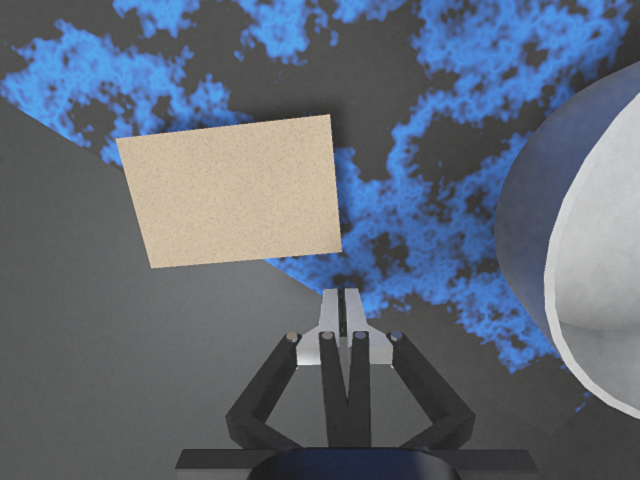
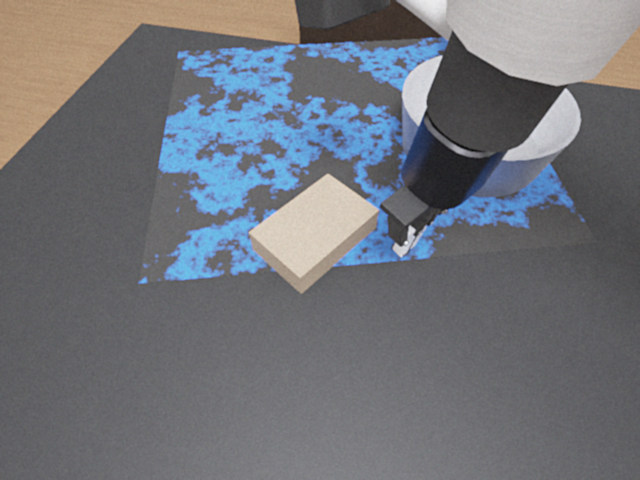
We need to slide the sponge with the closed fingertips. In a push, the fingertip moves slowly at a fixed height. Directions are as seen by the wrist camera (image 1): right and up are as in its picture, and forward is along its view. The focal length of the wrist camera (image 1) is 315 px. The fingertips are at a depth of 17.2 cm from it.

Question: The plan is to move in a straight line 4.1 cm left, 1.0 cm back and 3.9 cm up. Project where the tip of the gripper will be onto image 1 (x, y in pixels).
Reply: [262, 224]

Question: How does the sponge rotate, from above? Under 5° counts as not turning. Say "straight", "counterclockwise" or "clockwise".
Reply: straight

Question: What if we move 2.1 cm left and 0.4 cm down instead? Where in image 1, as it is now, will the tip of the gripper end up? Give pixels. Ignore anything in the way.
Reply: [302, 303]
